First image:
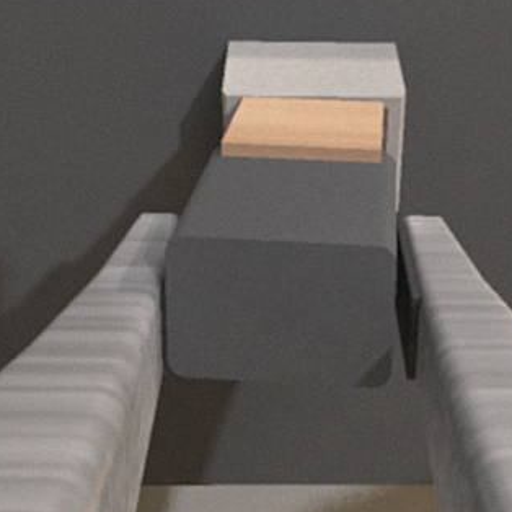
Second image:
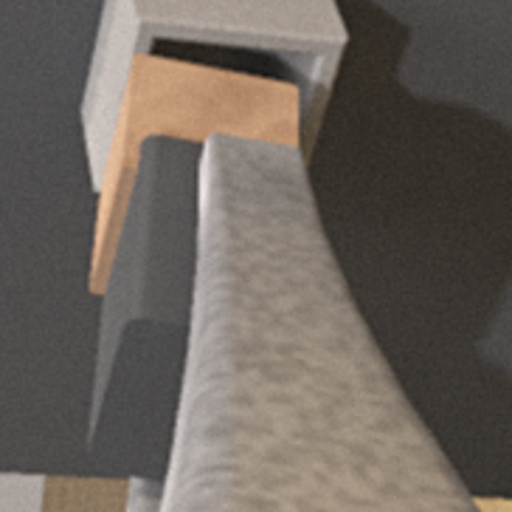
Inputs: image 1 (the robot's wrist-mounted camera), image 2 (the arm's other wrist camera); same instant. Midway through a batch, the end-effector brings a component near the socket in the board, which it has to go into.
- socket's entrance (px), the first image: [312, 172]
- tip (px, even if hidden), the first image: [312, 162]
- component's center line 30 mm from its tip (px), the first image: [283, 294]
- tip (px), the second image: [198, 129]
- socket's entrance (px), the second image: [219, 118]
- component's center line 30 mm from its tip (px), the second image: [183, 378]
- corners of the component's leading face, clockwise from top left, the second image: [137, 53], [292, 84], [254, 200], [107, 172]
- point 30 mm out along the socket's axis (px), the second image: [279, 344]
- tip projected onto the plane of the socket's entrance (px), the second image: [195, 117]
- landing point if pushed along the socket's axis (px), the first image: [312, 154]
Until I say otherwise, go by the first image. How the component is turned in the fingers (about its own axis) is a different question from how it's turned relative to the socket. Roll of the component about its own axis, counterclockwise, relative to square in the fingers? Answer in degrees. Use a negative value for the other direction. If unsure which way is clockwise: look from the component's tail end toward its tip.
0
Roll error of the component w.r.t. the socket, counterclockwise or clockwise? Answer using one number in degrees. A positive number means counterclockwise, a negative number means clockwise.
0
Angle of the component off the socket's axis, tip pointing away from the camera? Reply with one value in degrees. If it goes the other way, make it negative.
10
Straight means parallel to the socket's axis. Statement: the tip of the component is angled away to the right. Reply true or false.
true
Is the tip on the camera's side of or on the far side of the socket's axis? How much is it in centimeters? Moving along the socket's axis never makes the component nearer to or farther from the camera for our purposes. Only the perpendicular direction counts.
camera's side, 0.22 cm
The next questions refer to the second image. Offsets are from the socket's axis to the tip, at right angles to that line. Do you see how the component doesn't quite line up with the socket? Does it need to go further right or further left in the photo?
It needs to go further right.
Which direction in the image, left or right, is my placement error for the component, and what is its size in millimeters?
Left, 2.1 mm
